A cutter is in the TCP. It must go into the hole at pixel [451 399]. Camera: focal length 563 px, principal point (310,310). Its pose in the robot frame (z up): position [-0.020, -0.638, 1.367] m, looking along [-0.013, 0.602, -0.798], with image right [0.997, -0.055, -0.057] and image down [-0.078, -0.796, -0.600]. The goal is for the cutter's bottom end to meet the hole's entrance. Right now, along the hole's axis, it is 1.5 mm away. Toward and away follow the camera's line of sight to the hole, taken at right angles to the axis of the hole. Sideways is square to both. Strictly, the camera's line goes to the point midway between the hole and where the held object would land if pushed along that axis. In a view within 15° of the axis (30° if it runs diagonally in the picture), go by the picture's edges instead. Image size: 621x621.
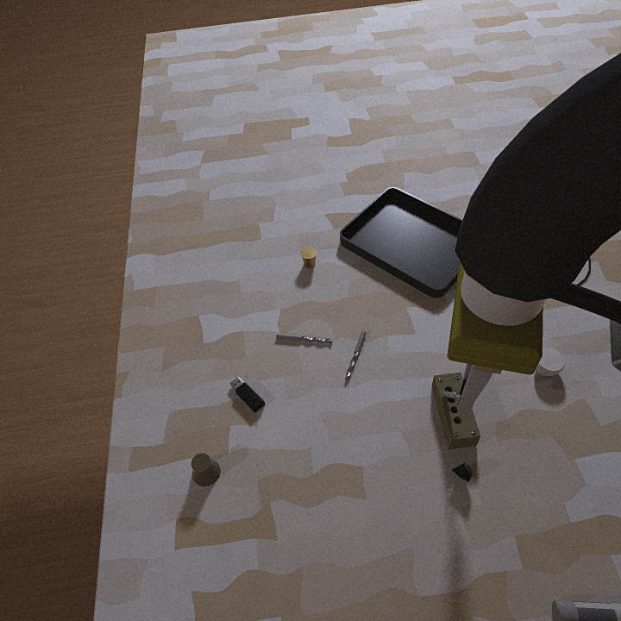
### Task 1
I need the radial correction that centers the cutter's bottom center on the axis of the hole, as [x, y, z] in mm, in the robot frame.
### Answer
[6.0, -6.5, 0.0]

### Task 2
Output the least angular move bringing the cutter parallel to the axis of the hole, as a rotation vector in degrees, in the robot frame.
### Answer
[-33, -9, 0]

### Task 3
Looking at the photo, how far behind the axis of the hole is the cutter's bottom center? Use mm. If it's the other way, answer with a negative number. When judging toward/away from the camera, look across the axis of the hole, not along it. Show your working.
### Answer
Bottom at (444,393), hole at (451,399)
Gap along the axis ≈ 1.5 mm
Pushed straight in, it lands at (444,394)
Its miss has a component of 2.8 px away from the viewer
Scale that way ≈ 0.85 px/mm
Offset = 2.8 / 0.85 = 3.3 mm
Final answer: 3.3

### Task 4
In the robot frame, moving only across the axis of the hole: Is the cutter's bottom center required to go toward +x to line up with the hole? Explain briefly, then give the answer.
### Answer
Move to the right ≈ 8.1 mm, along [0.91, -0.42, 0.00]
Move away from the viewer ≈ -3.3 mm, along [0.42, 0.91, 0.00]
x: 8.1 × 0.91 + -3.3 × 0.42 = 6.0 mm
Final answer: yes

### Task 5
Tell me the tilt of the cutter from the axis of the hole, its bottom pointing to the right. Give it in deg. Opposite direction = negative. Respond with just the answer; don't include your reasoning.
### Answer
-22

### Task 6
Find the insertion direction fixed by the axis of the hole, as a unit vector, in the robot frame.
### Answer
[0.00, 0.00, -1.00]

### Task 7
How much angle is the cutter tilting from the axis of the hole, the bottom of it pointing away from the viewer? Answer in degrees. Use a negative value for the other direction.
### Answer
28

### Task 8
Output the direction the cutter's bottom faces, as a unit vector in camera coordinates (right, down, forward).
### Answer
[-0.13, 0.07, 0.99]

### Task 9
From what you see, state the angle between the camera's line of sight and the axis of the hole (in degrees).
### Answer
30

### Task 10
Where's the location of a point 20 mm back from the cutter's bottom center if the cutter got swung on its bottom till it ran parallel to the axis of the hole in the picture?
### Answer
(447,384)
